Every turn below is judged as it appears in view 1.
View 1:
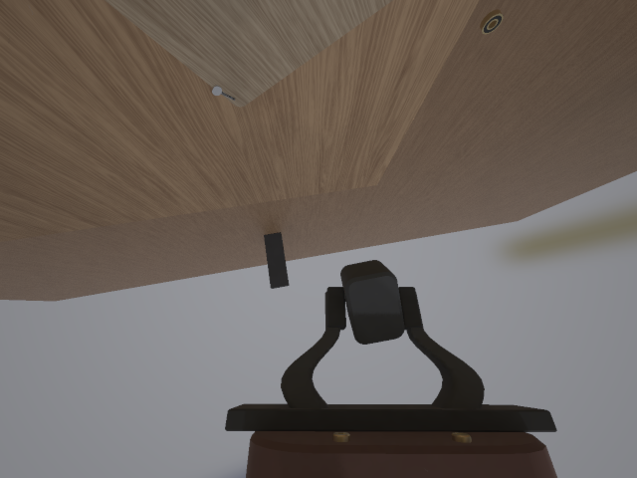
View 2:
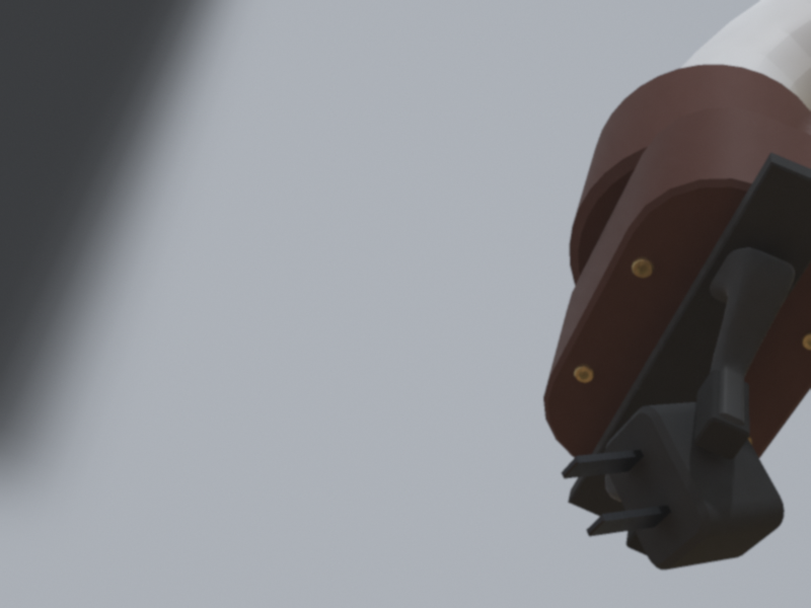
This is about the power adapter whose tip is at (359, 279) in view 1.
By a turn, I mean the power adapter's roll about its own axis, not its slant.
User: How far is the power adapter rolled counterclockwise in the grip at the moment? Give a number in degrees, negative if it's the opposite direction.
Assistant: 11
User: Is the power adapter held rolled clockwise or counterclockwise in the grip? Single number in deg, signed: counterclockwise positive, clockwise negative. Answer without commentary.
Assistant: 11
